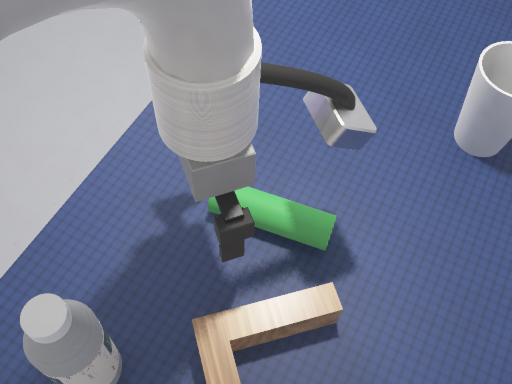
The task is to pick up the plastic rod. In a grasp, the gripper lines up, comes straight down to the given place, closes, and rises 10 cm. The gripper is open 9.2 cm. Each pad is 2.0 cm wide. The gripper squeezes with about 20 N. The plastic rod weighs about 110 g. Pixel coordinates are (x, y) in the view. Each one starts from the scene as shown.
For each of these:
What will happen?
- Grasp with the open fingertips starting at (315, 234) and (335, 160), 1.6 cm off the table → A finger hits the plastic rod on the way in.
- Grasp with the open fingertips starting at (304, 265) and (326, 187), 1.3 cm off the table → It's held firmly, and lifts cleanly.
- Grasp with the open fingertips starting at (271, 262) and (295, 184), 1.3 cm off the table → It's held firmly, and lifts cleanly.
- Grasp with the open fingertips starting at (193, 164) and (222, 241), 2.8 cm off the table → It slips out as the fingers close.
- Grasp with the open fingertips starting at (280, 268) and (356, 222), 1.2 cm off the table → It slips out as the fingers close.
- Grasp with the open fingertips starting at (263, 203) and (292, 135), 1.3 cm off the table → A finger hits the plastic rod on the way in.
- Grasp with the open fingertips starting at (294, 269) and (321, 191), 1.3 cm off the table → It's held firmly, and lifts cleanly.
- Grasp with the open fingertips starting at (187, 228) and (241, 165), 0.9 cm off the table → It's held firmly, and lifts cleanly.
